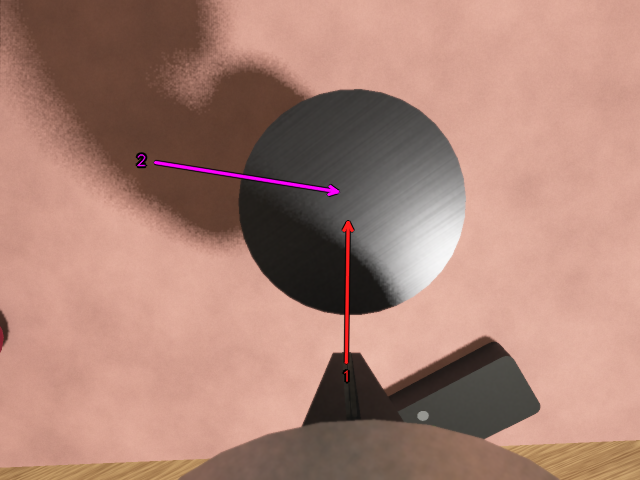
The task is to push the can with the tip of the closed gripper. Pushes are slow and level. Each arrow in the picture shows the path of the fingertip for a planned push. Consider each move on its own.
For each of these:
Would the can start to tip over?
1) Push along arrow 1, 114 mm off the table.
Yes
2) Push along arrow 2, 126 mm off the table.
Yes
